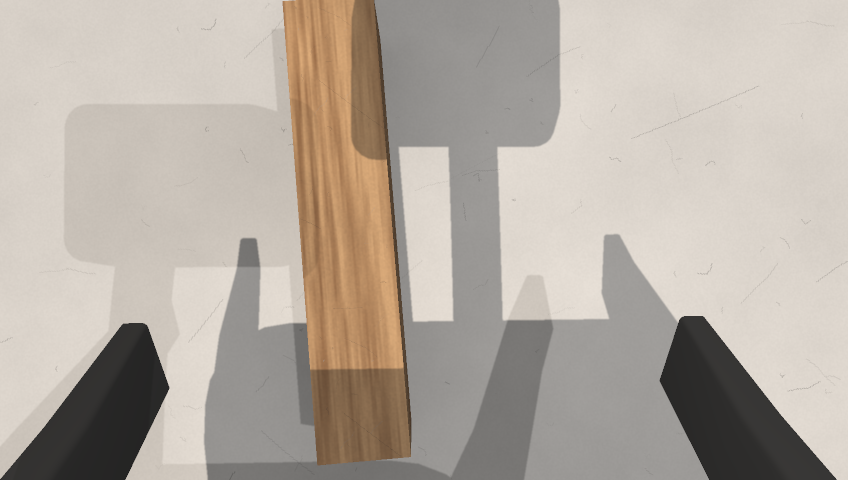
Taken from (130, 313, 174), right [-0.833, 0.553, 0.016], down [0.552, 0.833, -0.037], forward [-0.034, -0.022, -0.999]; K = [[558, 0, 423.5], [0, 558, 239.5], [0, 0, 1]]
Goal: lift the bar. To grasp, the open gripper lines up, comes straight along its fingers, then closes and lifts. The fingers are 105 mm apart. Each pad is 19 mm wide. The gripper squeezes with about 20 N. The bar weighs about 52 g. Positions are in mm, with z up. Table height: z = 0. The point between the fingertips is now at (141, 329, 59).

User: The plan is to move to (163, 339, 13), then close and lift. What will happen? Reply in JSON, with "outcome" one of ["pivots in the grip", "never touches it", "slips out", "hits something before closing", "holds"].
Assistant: {"outcome": "holds"}
